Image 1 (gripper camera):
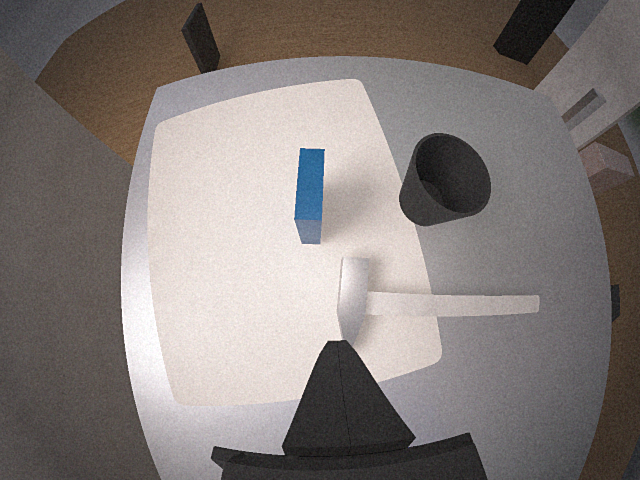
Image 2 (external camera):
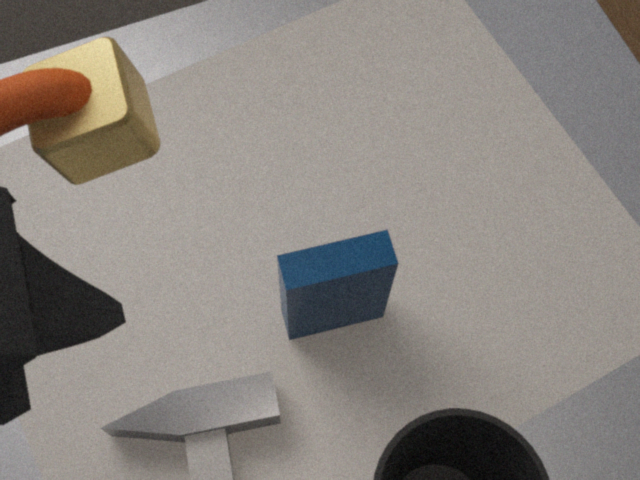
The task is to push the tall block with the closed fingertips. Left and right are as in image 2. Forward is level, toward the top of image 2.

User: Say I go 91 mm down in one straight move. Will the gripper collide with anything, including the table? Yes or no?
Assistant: No
